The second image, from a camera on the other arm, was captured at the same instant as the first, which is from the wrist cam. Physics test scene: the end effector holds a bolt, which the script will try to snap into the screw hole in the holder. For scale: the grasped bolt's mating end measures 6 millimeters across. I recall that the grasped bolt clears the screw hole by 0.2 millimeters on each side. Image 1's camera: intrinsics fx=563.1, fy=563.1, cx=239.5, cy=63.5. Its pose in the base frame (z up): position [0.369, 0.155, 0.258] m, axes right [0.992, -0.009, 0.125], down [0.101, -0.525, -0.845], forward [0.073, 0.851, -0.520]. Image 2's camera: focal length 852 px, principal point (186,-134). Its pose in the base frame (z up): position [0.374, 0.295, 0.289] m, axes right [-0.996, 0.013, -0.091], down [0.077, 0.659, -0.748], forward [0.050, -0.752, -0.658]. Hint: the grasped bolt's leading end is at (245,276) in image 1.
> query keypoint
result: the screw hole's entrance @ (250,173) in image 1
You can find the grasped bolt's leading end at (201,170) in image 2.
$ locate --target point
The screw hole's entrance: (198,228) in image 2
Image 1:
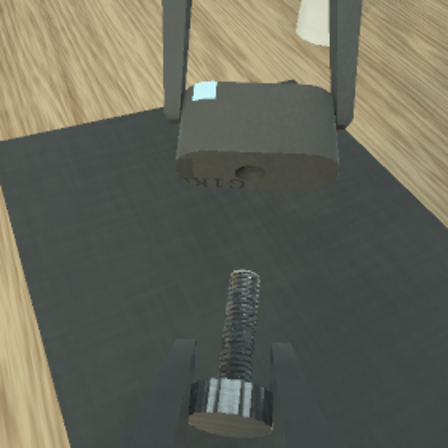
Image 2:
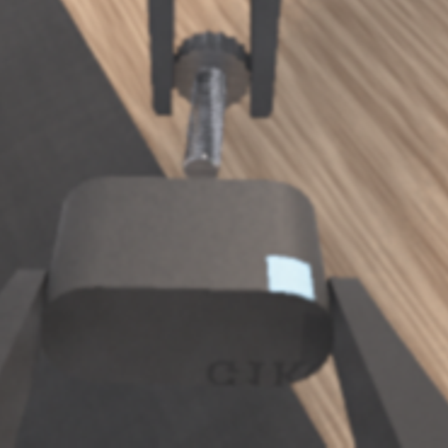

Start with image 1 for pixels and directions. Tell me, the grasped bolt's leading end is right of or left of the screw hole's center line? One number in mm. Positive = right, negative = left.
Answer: -0.5

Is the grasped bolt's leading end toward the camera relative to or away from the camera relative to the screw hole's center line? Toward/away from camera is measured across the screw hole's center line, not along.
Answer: Away

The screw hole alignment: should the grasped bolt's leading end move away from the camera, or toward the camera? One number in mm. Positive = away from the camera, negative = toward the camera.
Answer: -7.2

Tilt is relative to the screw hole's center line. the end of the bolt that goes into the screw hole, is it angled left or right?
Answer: right

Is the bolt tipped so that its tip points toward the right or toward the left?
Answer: Its tip points toward the right.

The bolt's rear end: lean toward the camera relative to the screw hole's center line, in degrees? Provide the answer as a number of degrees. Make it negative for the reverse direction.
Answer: +6

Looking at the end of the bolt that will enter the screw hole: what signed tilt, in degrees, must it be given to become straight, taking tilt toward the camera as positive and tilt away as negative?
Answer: 6°
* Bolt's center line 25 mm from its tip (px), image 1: (229,424)
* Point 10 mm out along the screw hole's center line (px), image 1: (249,219)
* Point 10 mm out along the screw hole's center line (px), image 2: (199,173)
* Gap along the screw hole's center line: 18.5 mm
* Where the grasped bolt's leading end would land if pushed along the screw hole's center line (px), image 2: (200,268)
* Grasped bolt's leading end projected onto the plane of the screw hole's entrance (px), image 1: (247,189)

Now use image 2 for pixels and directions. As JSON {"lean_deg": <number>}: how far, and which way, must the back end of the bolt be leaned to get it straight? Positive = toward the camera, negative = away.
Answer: {"lean_deg": -6}
